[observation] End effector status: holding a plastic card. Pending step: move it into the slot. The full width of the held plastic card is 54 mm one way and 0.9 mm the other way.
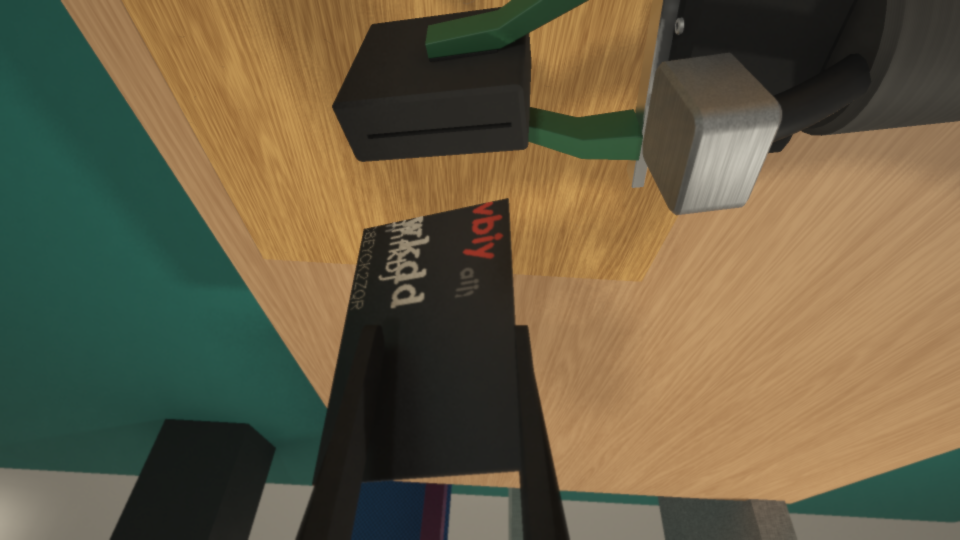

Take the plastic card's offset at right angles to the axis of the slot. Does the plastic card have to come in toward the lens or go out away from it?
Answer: in
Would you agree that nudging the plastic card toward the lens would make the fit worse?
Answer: No
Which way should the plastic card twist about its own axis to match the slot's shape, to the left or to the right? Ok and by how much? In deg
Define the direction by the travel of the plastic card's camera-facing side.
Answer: 7° right
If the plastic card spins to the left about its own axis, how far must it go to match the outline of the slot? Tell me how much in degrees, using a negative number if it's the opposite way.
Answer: -7
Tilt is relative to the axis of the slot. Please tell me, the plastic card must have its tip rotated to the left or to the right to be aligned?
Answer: To the right.
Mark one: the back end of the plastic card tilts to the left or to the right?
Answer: right
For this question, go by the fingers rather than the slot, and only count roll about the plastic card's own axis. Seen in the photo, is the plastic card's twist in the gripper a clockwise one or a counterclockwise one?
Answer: It's a counterclockwise twist.
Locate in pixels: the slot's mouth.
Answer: (437, 131)
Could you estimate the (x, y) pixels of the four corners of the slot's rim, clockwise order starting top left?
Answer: (367, 134), (510, 122), (510, 127), (369, 139)
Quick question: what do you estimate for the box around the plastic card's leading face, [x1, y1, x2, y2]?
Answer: [367, 198, 505, 229]
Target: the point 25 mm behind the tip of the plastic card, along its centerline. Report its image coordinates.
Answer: (428, 271)
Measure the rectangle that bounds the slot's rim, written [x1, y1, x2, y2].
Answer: [367, 122, 510, 139]
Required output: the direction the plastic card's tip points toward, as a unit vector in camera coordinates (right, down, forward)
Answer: [0.00, -0.80, 0.60]
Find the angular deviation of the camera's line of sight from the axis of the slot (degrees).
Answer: 38
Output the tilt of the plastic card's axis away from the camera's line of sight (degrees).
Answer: 47
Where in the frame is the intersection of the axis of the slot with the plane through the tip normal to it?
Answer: (423, 188)
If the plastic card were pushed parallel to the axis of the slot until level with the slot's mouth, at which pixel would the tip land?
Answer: (445, 156)
